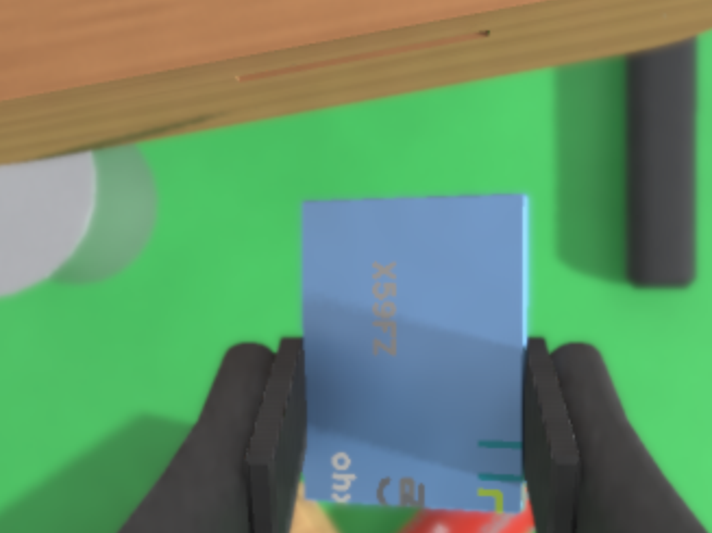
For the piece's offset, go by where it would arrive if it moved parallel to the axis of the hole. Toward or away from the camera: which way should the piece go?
Toward the camera

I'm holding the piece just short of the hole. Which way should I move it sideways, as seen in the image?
Left.

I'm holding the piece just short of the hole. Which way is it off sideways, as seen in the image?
Right.

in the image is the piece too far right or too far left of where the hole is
too far right

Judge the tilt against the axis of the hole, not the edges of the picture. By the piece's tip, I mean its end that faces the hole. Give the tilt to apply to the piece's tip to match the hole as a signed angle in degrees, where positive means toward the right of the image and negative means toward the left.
-10°

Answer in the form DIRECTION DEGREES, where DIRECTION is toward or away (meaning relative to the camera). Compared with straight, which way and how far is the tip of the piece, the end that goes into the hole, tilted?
away 2
